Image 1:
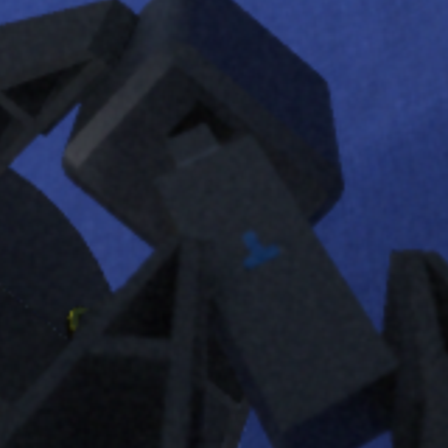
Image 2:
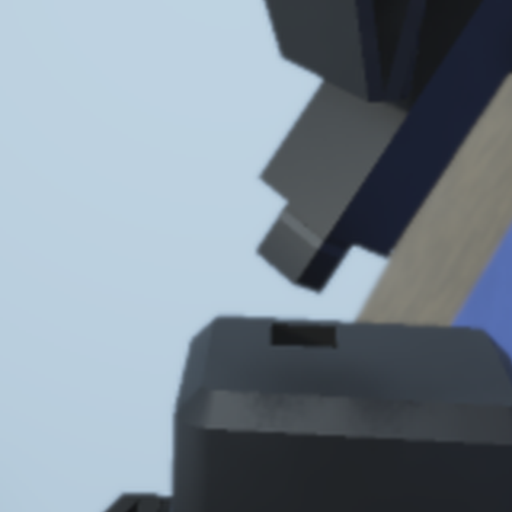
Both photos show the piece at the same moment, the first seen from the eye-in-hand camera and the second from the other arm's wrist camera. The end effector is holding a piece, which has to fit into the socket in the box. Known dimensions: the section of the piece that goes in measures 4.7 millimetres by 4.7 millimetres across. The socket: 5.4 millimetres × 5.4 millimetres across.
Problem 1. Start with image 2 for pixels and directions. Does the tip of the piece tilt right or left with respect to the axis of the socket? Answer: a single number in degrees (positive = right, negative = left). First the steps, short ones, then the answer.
Tip at (287, 273)
20 mm back along its center line: (421, 71)
If it were straight, that would be at (295, 31)
The difference has a component of 127.6 px right
At about 12.15 px/mm, that's 127.6 / 12.15 = 10.5 mm
Its tail end leans asin(10.5 / 20) = 32° that way, so its tip points left
Answer: -32
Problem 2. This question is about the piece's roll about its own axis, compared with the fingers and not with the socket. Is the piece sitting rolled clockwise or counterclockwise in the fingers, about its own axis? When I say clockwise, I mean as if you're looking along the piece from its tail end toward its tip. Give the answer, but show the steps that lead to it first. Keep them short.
Across its tip, its midline runs from (268, 257) to (307, 290)
Square in the fingers, that would run from (270, 258) to (304, 289)
So it's rolled about 10° counterclockwise
Answer: Counterclockwise
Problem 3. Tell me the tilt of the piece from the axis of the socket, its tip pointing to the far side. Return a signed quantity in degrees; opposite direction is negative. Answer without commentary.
-5
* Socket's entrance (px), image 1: (201, 133)
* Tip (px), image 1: (187, 147)
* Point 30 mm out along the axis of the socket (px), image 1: (184, 304)
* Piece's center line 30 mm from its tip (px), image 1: (328, 396)
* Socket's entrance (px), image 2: (303, 335)
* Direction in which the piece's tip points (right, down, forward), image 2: [-0.56, 0.83, -0.03]
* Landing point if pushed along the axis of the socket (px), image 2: (285, 334)
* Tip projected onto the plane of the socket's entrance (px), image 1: (190, 124)
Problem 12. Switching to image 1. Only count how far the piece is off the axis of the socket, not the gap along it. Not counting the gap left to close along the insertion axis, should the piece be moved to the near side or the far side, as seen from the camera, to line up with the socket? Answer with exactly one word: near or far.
far
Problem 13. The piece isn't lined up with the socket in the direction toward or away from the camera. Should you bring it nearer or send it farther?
Farther
